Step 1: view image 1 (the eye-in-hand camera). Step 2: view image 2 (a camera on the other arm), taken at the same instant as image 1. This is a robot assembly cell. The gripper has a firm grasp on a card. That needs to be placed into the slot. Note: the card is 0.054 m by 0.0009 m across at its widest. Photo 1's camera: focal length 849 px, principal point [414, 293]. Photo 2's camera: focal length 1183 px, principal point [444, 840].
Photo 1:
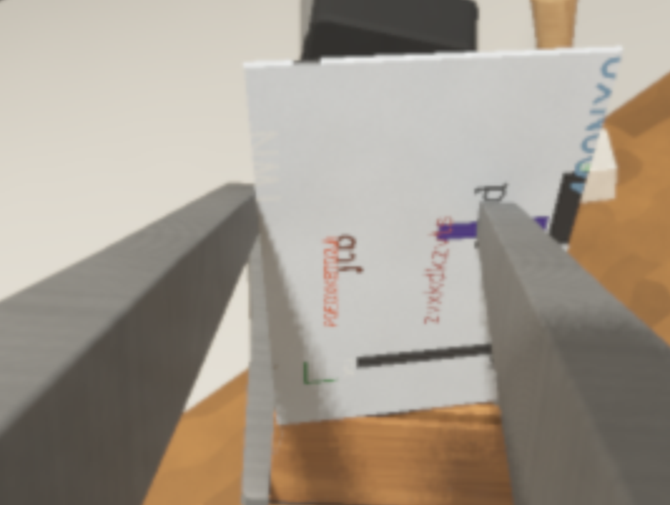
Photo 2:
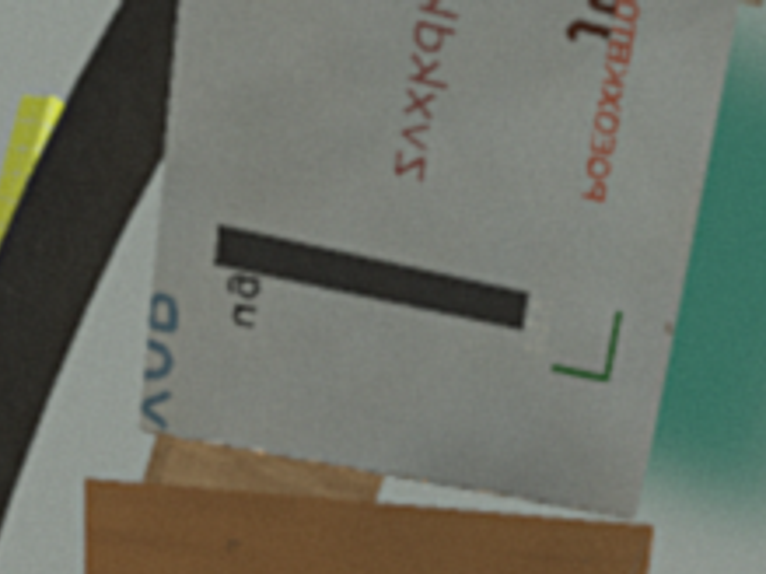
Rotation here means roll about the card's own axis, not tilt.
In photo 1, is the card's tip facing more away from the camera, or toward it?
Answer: away
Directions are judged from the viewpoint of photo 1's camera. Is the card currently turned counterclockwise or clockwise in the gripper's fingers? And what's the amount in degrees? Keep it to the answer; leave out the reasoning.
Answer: 12° counterclockwise
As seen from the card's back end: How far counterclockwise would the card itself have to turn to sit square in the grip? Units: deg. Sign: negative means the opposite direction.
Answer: -12
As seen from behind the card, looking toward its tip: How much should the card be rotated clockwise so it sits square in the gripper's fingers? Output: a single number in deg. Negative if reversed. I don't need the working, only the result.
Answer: 12
